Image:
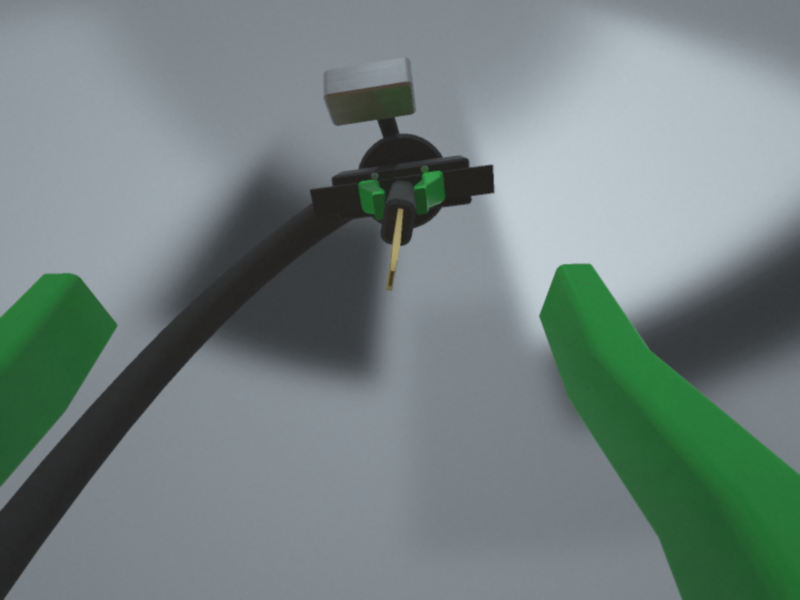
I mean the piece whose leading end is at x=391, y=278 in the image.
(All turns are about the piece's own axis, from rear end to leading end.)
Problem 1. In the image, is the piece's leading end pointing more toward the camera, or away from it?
toward
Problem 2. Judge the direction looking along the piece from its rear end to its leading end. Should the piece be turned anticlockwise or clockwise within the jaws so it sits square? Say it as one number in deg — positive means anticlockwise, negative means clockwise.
-18
